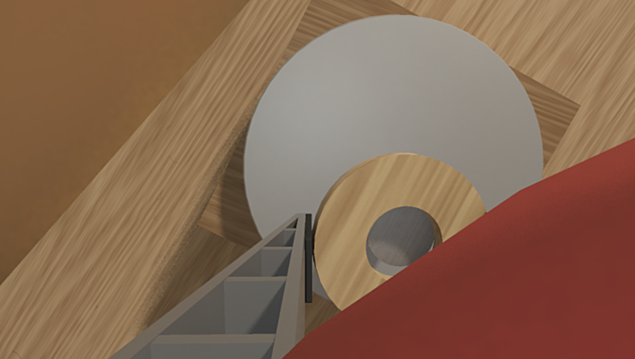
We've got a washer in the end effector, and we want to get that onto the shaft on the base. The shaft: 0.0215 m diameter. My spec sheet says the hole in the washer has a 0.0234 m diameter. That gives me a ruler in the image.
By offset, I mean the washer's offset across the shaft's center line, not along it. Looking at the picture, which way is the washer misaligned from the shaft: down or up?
Down
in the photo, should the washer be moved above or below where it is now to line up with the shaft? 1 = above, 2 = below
1
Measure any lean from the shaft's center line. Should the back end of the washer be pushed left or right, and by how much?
Left, 7°
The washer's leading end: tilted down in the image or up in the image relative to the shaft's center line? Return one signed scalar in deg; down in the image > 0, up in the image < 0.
0
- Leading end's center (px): [397, 239]
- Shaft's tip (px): [400, 233]
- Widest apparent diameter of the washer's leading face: 174 px
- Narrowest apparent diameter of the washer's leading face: 163 px
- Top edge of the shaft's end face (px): [401, 200]
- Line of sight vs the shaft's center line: 17°
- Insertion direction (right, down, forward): [-0.01, -0.13, 0.99]
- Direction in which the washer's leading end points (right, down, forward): [-0.14, -0.13, 0.98]
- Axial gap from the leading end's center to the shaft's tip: 5 mm
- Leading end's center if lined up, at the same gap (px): [403, 237]
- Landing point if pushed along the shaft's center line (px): [395, 235]
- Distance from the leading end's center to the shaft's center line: 2 mm
